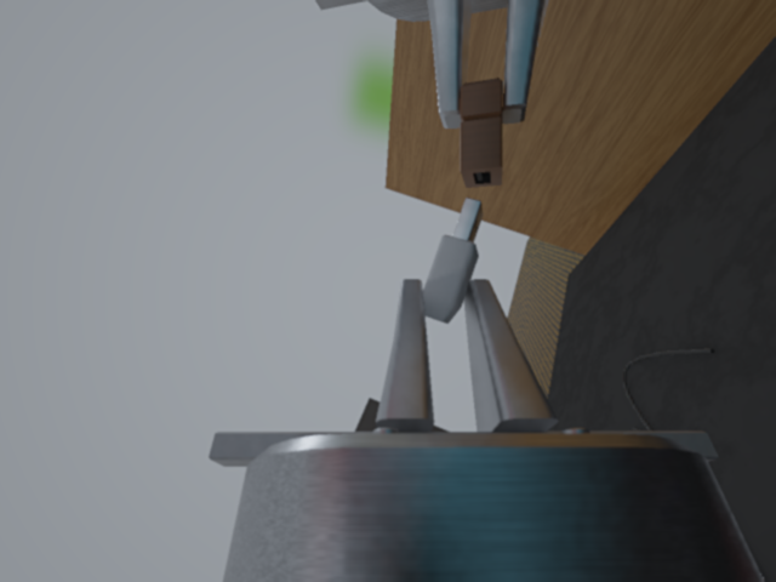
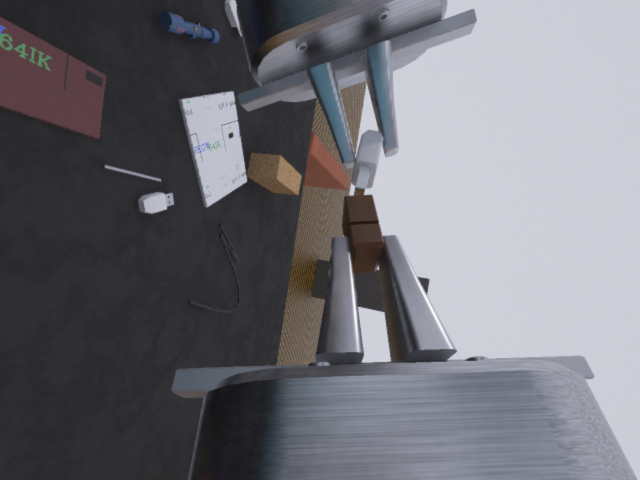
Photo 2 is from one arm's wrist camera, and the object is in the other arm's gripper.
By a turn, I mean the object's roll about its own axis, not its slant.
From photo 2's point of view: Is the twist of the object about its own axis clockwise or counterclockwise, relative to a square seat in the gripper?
clockwise
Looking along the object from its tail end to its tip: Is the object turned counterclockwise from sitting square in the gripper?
yes
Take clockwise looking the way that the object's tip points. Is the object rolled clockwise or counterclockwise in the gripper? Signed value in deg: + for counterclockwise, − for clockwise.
+18
